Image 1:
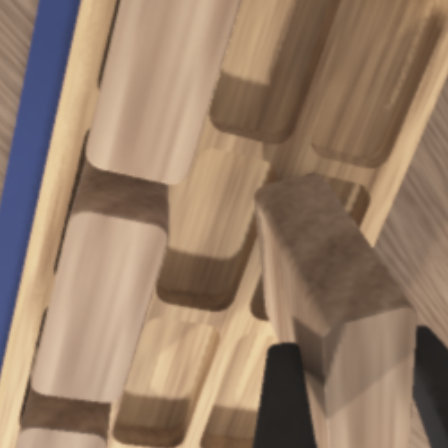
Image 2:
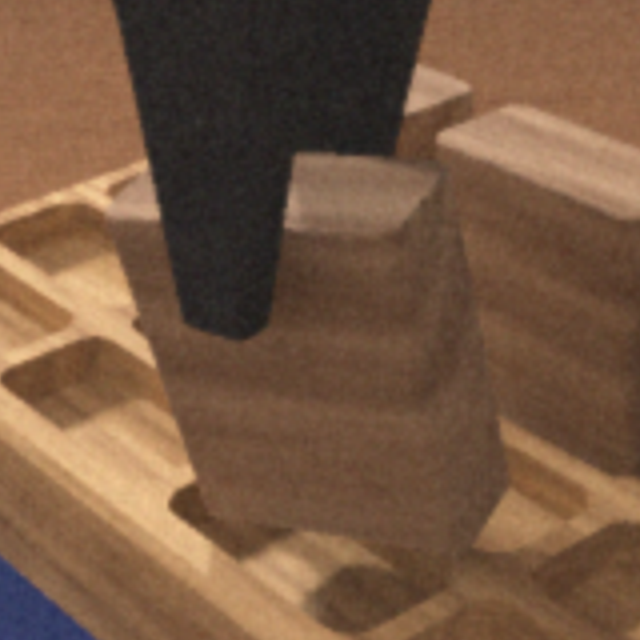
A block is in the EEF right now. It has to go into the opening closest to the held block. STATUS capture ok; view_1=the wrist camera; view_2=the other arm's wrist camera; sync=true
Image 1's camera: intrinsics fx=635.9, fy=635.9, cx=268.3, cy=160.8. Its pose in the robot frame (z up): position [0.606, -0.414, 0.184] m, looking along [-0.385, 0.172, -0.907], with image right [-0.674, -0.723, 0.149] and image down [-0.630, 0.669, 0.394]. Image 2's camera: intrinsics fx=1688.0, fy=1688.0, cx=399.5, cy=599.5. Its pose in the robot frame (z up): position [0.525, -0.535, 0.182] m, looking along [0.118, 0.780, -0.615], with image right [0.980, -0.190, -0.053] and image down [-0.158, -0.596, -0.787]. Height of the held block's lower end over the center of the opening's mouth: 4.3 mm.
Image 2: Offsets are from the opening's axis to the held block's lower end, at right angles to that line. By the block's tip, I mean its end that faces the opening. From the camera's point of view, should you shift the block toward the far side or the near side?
The near side
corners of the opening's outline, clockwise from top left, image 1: (299, 169), (376, 188), (317, 330), (244, 317)
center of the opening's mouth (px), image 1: (308, 254)
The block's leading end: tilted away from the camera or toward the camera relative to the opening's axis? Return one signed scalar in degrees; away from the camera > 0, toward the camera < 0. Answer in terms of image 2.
2.5
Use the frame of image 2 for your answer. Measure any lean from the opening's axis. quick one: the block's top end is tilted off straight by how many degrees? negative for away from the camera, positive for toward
+2.5°
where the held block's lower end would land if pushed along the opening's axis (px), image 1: (290, 238)
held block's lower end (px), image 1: (294, 249)
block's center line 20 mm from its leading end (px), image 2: (314, 342)
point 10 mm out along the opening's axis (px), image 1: (319, 282)
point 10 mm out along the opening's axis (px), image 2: (298, 460)
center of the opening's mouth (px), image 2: (306, 536)
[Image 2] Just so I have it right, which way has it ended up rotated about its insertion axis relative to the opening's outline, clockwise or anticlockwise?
Anticlockwise
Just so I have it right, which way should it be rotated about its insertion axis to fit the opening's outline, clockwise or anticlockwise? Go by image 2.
Clockwise
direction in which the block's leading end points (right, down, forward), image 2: [0.20, 0.74, 0.65]
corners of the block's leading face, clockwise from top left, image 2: (258, 440), (518, 475), (466, 558), (198, 516)
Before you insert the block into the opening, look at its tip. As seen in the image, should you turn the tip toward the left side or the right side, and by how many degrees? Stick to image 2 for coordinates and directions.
The left side, 8.5 degrees
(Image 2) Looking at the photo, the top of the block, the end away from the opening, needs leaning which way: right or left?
right
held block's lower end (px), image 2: (356, 496)
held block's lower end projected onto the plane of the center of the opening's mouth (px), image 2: (358, 528)
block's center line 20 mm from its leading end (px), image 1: (329, 317)
